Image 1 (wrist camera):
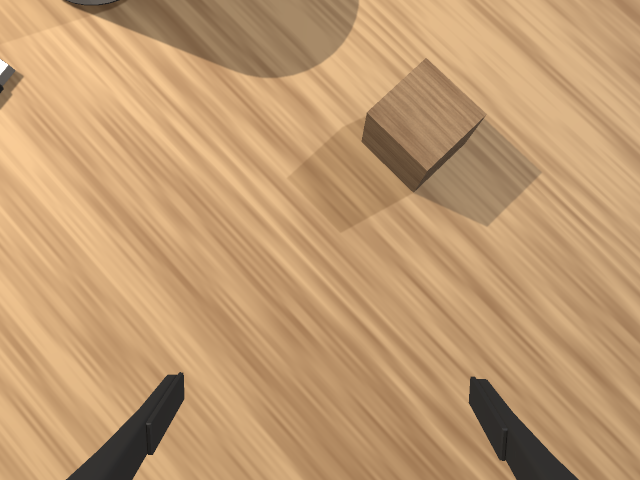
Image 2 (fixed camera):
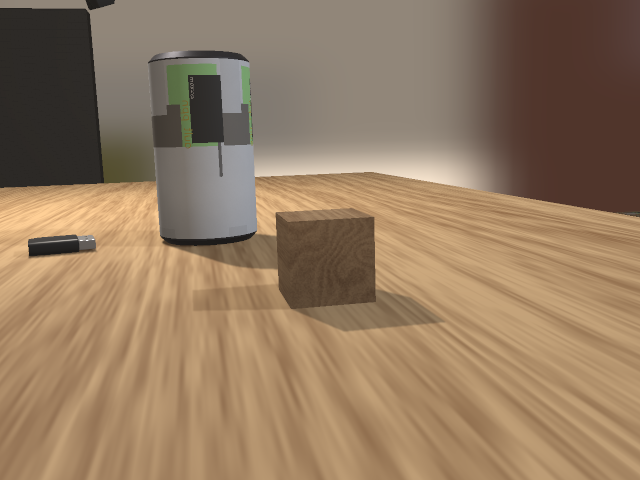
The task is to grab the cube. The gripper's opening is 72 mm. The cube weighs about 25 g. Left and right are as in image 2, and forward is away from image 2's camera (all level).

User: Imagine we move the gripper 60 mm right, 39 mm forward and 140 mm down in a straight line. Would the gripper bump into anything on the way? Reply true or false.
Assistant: true
